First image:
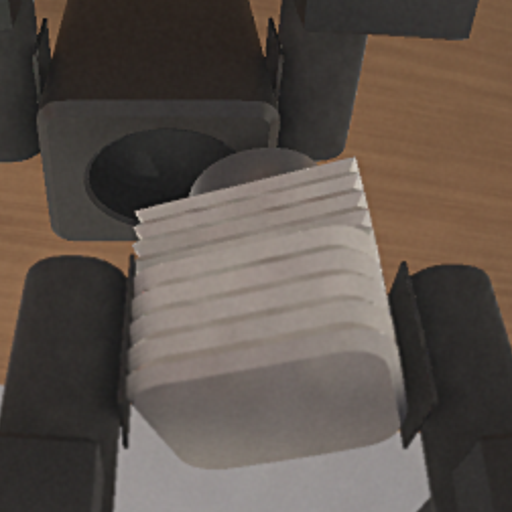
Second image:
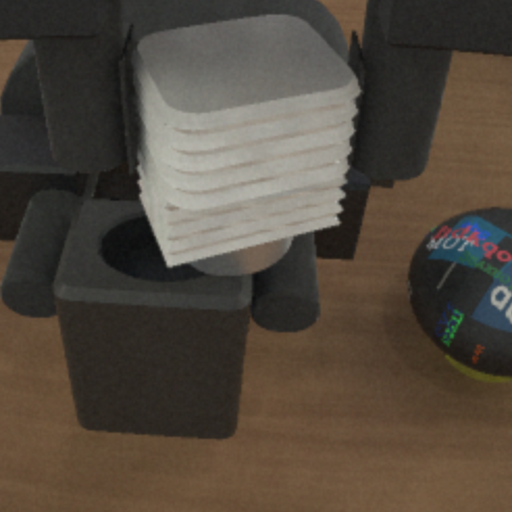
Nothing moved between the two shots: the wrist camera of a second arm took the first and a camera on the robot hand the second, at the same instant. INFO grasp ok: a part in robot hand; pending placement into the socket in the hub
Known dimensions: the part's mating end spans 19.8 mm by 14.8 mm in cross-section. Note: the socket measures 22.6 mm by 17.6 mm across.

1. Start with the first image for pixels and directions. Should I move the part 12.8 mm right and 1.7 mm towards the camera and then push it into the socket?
Not yet. That move goes the wrong way. Tilt the part's rear end 3 degrees right and 3 degrees towards the camera, pivoting on its tip. Turn it 22 degrees clockwise, as seen from its rear end. Move the part 12.8 mm left and 1.7 mm towards the camera. Then slide it straight in.

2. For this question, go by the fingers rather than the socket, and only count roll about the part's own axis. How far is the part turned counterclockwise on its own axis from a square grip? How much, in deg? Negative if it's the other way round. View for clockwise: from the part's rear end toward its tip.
21

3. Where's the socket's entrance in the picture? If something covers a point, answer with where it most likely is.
(166, 182)

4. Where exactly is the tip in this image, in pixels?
(256, 186)

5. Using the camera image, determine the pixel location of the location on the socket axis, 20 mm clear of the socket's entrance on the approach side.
(168, 285)

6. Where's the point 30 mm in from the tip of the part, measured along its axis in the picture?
(270, 363)

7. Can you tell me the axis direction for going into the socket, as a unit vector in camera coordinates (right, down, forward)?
[-0.01, -0.69, 0.72]

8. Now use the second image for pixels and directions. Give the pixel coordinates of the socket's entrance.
(163, 243)

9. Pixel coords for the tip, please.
(237, 245)

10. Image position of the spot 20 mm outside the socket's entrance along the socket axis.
(163, 149)

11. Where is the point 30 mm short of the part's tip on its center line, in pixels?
(241, 101)

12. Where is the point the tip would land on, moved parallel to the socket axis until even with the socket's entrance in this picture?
(237, 248)

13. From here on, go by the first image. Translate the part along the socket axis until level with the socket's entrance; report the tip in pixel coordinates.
(256, 182)
